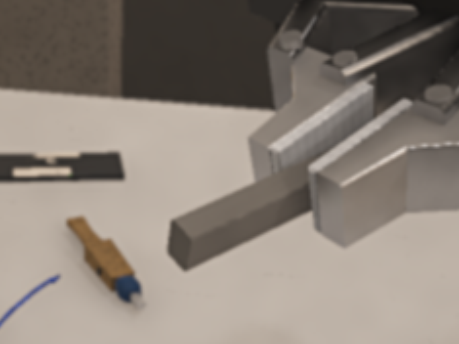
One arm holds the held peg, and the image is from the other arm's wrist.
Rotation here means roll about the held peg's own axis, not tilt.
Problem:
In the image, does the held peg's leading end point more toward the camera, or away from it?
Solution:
Toward
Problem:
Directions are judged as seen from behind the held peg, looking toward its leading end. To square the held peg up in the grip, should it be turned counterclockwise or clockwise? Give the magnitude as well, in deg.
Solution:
Clockwise, 14°
